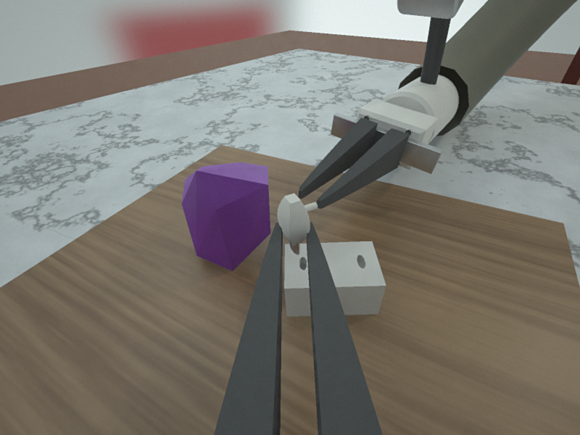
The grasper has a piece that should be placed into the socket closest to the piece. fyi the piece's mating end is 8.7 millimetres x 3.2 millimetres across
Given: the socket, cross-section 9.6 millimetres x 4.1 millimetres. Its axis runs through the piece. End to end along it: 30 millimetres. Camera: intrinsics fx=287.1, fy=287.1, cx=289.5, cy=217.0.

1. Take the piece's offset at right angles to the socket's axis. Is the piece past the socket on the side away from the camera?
No

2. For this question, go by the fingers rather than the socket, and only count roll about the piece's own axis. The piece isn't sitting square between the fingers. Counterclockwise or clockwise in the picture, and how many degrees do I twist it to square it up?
Clockwise, 25°

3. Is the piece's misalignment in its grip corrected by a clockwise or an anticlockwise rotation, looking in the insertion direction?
Clockwise

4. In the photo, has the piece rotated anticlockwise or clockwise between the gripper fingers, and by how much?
It has rotated 25° anticlockwise between the fingers.

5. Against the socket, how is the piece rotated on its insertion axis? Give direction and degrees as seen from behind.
Anticlockwise 25°

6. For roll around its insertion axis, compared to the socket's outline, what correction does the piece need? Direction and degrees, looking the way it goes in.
Clockwise 25°

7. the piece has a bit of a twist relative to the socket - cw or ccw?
ccw

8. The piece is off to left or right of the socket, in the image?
Left

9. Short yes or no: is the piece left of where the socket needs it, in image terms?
Yes

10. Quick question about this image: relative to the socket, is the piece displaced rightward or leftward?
It's displaced leftward.
